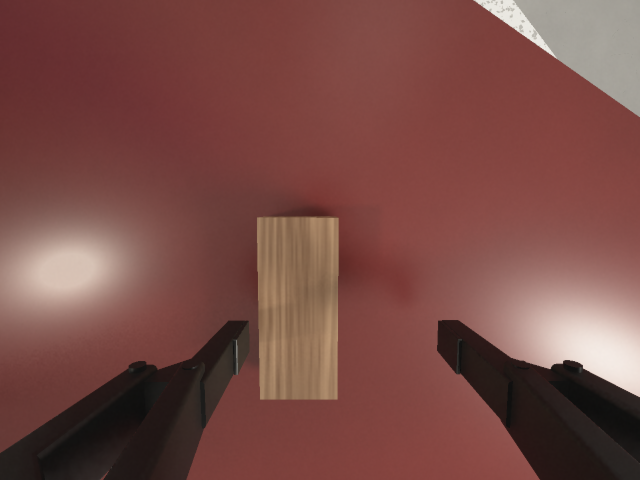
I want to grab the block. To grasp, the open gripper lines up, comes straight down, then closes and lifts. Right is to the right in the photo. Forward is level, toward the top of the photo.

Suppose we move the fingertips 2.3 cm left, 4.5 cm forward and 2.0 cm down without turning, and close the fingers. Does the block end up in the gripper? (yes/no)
yes

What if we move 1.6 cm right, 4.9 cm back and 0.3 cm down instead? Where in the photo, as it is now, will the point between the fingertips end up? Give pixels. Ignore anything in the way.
(378, 437)

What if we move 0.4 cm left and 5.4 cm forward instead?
(334, 211)

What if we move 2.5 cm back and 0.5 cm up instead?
(343, 397)

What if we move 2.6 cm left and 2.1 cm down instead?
(288, 318)

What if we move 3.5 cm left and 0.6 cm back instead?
(263, 349)

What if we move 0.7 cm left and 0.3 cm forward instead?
(326, 329)

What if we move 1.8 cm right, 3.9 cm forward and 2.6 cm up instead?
(404, 253)
